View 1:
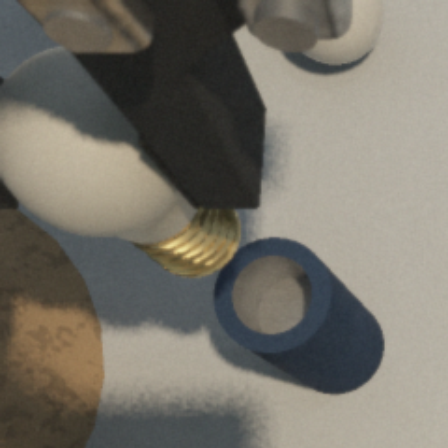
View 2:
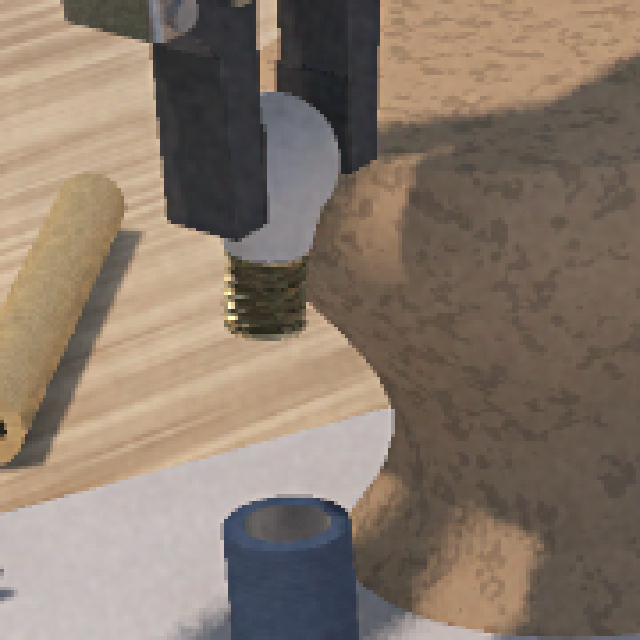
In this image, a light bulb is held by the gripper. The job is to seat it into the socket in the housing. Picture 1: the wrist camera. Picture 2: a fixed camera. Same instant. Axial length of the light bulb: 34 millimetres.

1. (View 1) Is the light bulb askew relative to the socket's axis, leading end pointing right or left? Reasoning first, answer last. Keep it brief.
Leading end at (197, 235)
30 mm back along its center line: (64, 117)
If it were straight, that would be at (78, 139)
The difference has a component of 16.5 px left
At about 9.93 px/mm, that's 16.5 / 9.93 = 1.7 mm
Its back end leans asin(1.7 / 30) = 3° that way, so its leading end points right
Answer: right

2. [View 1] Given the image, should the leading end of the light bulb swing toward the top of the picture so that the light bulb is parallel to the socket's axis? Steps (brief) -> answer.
Leading end at (197, 235)
30 mm back along its center line: (64, 117)
If it were straight, that would be at (78, 139)
The difference has a component of 22.8 px toward the top of the picture
At about 9.64 px/mm, that's 22.8 / 9.64 = 2.4 mm
Its back end leans asin(2.4 / 30) = 5° that way, so its leading end points toward the bottom of the picture
Answer: yes
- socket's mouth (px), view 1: (272, 294)
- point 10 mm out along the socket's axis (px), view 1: (249, 276)
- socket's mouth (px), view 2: (286, 523)
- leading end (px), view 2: (264, 326)
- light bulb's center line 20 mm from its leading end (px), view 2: (268, 192)
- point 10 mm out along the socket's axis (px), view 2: (281, 459)
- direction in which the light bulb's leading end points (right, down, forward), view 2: [0.02, 0.93, 0.36]
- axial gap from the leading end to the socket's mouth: 30.6 mm
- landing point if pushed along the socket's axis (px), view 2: (280, 523)
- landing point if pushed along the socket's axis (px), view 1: (275, 298)
